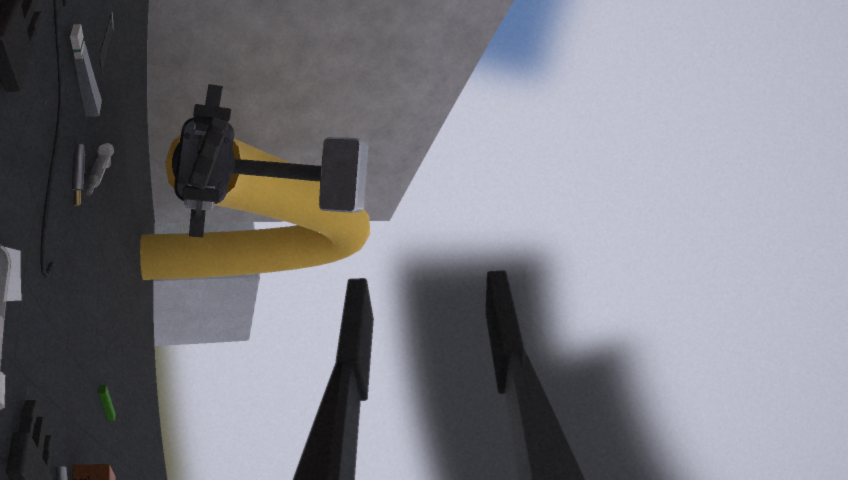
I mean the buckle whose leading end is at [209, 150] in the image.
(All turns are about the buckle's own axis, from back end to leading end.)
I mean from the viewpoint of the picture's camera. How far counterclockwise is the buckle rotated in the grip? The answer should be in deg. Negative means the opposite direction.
-13
